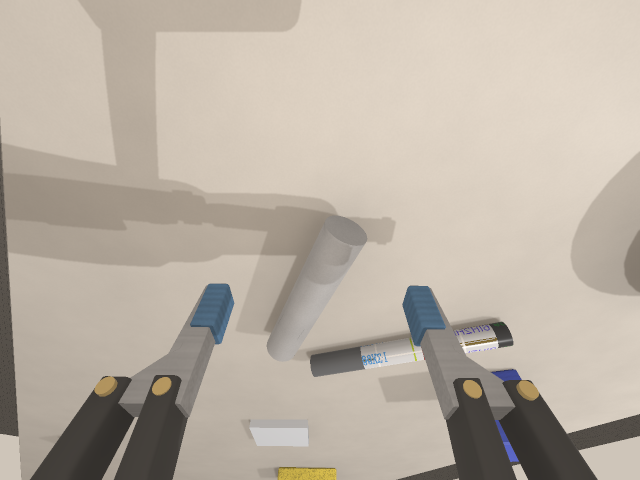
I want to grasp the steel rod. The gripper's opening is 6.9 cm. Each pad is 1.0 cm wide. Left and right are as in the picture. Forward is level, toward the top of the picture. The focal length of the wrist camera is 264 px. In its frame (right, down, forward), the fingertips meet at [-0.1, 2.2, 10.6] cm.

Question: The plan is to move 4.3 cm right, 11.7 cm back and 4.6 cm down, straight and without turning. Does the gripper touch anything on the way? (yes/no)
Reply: yes
